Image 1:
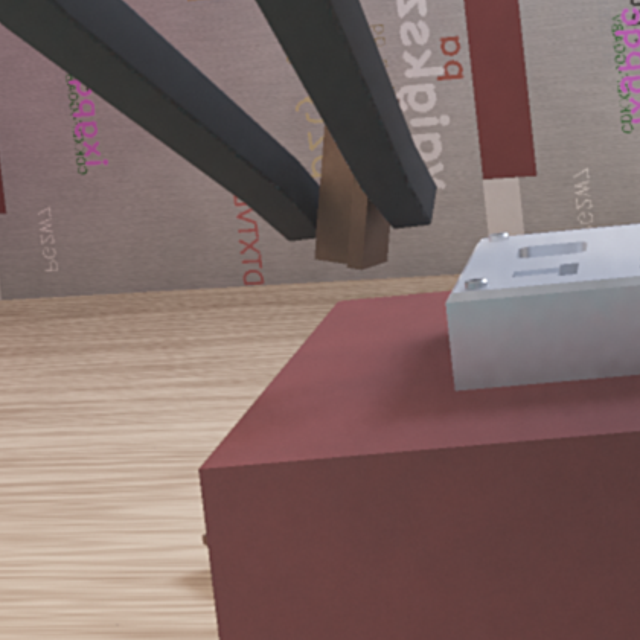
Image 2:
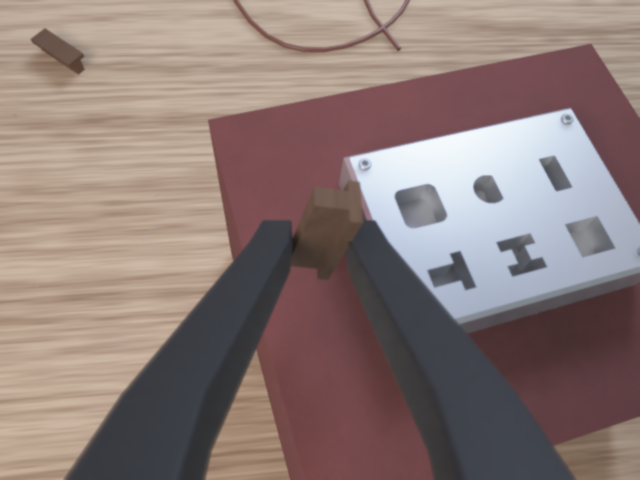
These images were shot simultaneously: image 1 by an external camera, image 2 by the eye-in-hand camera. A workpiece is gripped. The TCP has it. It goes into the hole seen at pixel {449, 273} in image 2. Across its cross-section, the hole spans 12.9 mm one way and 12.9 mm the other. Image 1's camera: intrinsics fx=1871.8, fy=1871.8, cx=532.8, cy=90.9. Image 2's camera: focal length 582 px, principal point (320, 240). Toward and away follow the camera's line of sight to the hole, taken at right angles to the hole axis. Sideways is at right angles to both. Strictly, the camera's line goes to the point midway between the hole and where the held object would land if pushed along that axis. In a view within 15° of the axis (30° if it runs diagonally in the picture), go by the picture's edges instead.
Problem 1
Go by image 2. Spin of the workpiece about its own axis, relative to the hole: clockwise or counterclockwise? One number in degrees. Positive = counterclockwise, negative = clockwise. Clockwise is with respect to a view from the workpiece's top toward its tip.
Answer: -17

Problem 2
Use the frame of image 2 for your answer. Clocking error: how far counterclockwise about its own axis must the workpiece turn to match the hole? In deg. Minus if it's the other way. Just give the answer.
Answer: 17

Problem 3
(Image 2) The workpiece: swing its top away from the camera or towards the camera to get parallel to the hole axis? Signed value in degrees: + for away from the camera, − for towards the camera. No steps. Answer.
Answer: -7

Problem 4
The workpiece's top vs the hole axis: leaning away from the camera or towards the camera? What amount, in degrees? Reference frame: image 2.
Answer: 7° away

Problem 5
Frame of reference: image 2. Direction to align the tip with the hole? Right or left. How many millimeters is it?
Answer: 41.4 mm right

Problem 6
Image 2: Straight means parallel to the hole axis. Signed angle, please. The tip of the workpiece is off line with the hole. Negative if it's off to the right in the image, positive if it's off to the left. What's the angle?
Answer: 8°

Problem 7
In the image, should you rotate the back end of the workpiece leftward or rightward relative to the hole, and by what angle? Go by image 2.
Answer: Leftward, 8°
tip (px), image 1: (347, 261)
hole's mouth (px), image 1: (545, 271)
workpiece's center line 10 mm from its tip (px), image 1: (351, 213)
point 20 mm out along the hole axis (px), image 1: (534, 170)
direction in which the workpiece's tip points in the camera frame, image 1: [-0.08, 0.99, 0.09]
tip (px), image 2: (307, 259)
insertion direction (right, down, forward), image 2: [-0.06, 0.44, 0.90]
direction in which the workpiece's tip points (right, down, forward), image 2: [-0.24, 0.48, 0.85]
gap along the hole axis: 3.1 mm
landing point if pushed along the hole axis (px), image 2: (307, 263)
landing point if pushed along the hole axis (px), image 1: (349, 276)

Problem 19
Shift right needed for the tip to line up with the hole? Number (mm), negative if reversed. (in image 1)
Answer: 39.2

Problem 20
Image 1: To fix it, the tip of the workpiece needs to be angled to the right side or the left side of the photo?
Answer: It needs to be angled to the right side.

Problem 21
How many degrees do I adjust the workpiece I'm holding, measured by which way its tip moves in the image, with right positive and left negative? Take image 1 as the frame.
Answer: 11°
